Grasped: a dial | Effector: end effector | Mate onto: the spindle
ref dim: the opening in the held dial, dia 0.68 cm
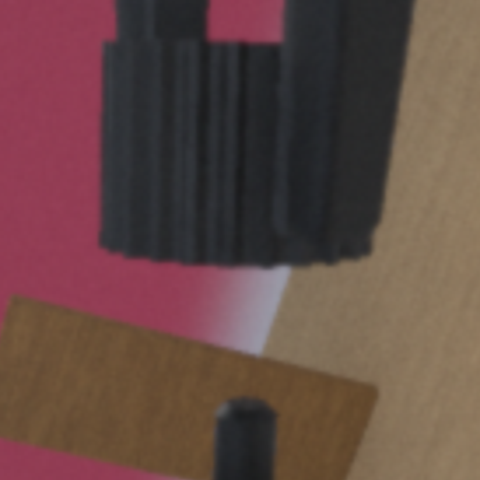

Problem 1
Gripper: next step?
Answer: Shift the dial 0.18 cm right and 0.44 cm to the far side. Then guide it straight on.
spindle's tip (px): (246, 402)
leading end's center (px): (236, 247)
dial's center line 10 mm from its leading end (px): (238, 146)
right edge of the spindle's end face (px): (267, 403)
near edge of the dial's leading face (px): (234, 267)
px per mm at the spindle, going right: 9.6
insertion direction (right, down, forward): [-0.04, 0.99, 0.12]
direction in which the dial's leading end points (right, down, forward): [-0.03, 1.00, 0.09]
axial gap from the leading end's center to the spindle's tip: 1.71 cm
